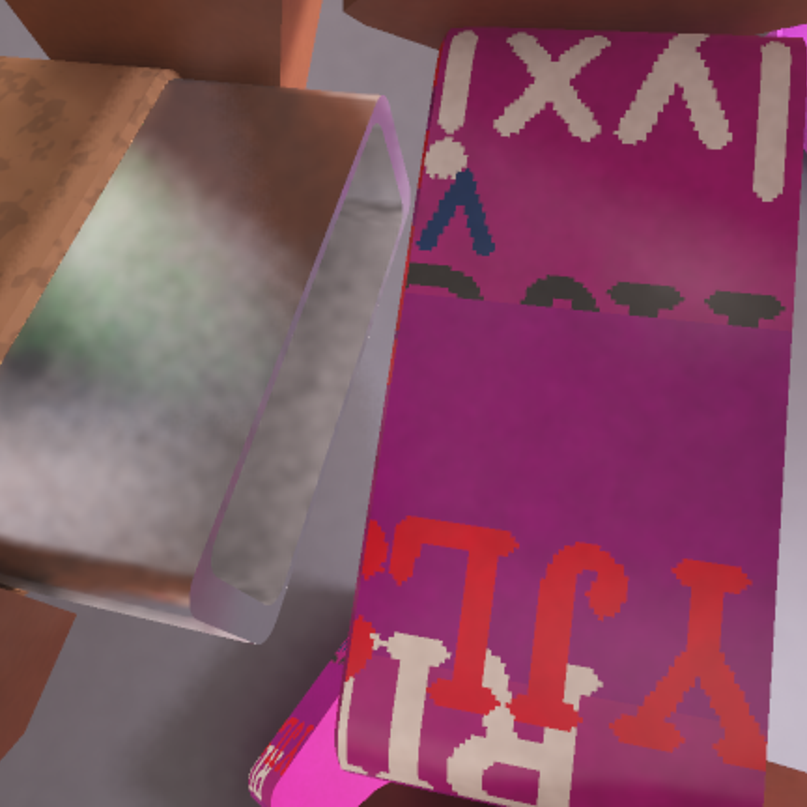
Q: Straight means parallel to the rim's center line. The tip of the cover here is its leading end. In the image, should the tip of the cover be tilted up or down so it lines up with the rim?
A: up
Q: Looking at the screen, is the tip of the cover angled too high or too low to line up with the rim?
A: Too low
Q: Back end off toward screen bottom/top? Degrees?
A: Toward screen top, 1.8°
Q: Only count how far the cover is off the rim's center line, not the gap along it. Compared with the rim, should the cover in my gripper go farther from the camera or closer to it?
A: It should go farther from the camera.
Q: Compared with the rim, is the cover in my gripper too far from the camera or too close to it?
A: It's too close to the camera.
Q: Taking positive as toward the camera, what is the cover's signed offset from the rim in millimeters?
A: +3 mm
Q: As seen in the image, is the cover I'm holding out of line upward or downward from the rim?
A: downward
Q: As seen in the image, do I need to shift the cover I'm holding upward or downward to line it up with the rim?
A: upward
